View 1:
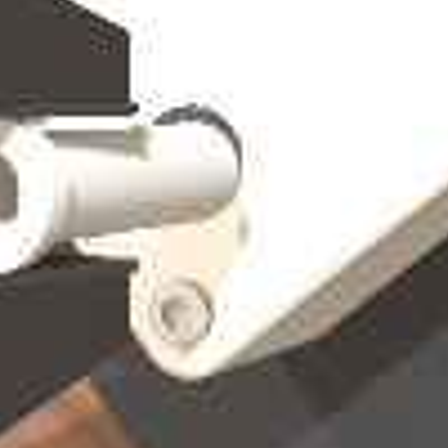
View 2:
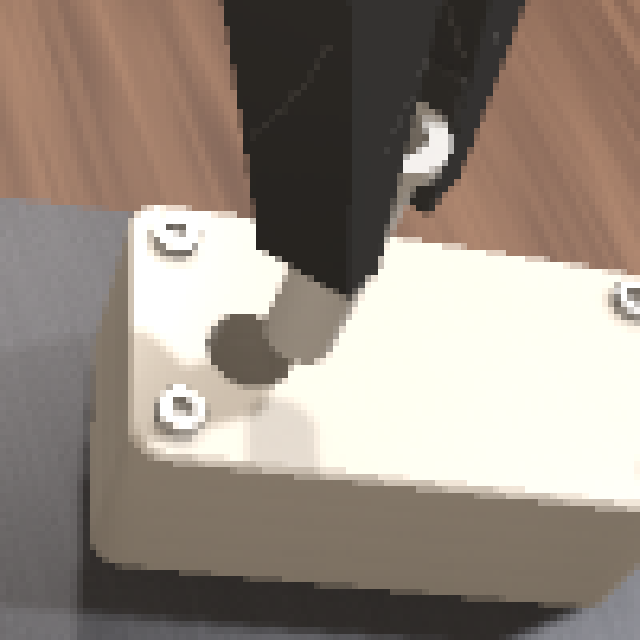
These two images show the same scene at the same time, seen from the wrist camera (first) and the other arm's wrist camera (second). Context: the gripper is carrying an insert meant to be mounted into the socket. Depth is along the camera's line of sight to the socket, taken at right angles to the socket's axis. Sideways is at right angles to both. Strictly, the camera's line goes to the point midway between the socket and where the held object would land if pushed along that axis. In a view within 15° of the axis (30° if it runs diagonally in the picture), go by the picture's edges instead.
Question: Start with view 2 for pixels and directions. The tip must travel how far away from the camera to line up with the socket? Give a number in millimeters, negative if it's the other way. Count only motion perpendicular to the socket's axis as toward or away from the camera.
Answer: 1.5
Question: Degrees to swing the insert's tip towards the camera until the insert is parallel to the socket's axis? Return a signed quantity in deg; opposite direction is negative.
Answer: 0
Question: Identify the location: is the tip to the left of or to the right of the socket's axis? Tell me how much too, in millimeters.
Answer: 4.1 mm right
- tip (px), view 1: x=195, y=172
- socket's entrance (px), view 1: x=190, y=162
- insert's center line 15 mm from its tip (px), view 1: x=107, y=181
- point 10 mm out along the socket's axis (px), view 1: x=137, y=167
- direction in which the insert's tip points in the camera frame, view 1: [0.39, 0.00, 0.92]
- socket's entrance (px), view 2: x=250, y=350
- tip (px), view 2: x=299, y=333
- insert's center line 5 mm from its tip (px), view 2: x=312, y=305
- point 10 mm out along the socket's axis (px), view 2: x=273, y=297
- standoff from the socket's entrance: 8.2 mm
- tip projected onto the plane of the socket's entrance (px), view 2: x=279, y=375
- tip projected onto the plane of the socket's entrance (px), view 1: x=236, y=167
